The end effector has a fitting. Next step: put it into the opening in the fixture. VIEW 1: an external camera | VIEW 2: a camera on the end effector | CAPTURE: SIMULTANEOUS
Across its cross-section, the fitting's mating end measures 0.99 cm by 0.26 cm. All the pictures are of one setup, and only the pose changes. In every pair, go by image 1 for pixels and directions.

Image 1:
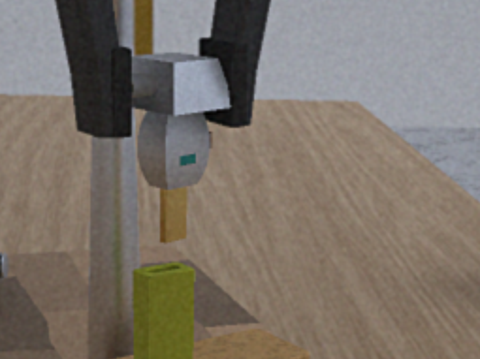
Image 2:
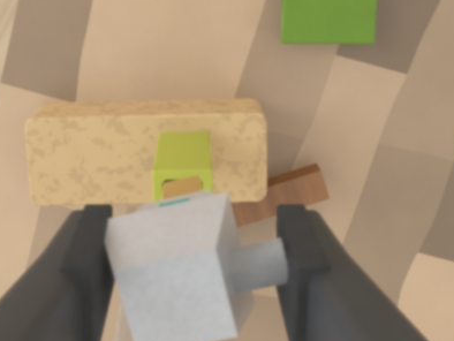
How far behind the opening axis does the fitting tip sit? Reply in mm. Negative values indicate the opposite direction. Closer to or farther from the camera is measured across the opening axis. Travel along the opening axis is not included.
-5

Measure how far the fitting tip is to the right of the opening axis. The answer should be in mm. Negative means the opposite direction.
+3

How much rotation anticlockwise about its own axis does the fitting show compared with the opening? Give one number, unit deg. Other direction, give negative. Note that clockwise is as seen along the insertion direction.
+12
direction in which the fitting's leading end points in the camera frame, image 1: [-0.04, 0.94, 0.33]

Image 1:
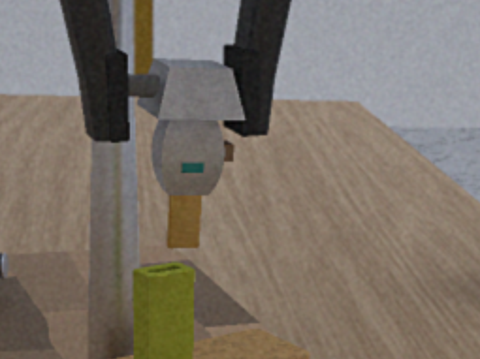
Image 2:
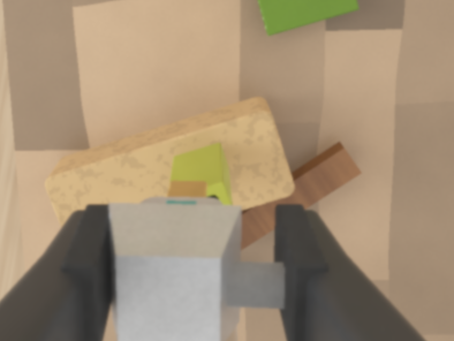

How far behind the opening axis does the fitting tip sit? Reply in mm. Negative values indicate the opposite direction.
-9

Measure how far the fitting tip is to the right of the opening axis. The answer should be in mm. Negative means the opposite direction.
+6

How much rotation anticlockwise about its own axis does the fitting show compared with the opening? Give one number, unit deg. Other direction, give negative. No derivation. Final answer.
-18
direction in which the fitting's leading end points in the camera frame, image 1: [-0.08, 0.94, 0.33]

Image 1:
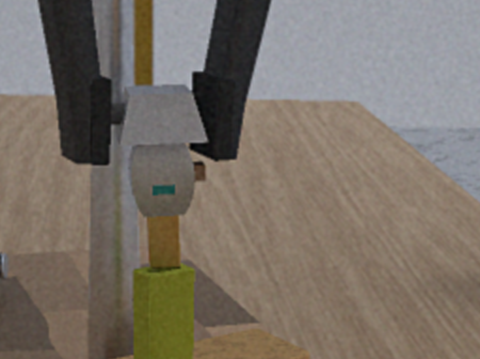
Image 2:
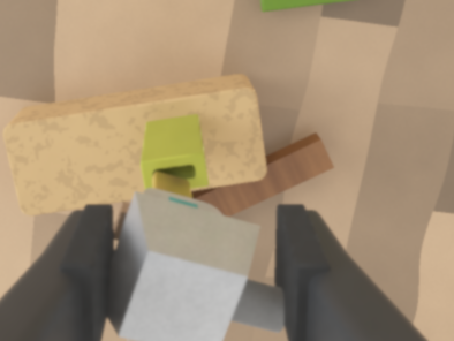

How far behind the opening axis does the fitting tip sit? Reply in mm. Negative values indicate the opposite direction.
+2

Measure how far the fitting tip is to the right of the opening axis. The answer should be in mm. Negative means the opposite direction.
0

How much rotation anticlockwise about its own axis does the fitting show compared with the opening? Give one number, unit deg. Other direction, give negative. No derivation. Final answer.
-27
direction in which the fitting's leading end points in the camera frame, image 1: [0.00, 0.94, 0.34]
